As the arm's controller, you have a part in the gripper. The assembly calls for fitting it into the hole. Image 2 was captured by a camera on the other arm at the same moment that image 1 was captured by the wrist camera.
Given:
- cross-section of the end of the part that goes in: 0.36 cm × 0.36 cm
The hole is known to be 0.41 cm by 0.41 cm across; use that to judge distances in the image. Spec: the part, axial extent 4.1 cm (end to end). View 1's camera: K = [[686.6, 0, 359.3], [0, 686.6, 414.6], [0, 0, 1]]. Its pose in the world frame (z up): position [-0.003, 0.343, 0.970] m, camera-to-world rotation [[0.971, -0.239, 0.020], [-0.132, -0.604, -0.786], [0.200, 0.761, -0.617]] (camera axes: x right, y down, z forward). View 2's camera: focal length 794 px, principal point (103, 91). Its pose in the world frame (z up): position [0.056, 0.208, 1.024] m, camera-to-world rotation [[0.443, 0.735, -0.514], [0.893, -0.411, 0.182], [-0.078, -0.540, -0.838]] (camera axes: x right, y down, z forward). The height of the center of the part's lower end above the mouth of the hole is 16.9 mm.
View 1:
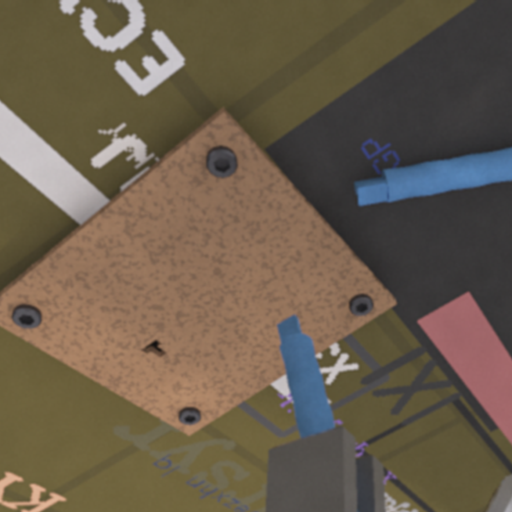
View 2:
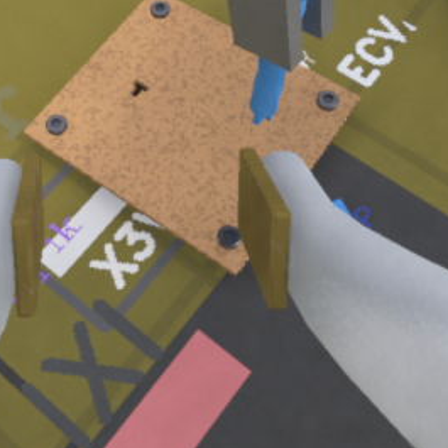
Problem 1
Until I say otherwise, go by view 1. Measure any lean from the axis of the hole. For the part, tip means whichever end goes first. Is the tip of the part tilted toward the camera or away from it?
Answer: away
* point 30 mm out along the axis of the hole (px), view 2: (131, 9)
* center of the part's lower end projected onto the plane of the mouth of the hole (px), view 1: (278, 262)
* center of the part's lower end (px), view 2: (259, 118)
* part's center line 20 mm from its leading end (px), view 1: (313, 412)
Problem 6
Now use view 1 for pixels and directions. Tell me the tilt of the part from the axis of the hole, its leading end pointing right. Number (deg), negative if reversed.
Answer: -1
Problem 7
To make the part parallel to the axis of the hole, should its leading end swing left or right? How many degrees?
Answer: right, 1°
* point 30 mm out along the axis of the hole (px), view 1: (159, 472)
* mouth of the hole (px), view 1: (156, 350)
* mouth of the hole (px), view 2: (137, 89)
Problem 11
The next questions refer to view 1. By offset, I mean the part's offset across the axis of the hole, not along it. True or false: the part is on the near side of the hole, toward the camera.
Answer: True
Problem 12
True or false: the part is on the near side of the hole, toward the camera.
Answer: True
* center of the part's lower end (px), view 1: (291, 325)
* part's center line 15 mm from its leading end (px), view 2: (269, 78)
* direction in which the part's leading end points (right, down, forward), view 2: [0.05, 0.53, 0.85]
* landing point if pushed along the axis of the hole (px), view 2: (253, 158)
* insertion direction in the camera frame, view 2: [0.08, 0.54, 0.84]
